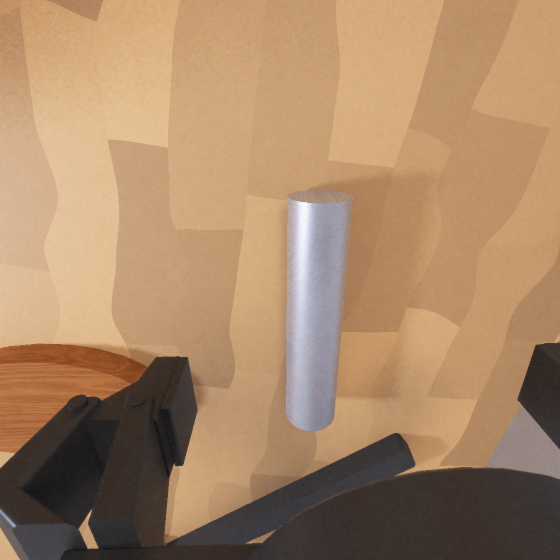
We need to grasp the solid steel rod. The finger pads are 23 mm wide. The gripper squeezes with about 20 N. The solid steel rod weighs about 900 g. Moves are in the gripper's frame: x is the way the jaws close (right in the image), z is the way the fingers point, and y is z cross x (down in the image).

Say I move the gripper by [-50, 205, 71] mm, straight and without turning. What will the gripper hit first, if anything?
Nothing

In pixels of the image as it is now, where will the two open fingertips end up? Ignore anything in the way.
[184, 531] and [325, 527]
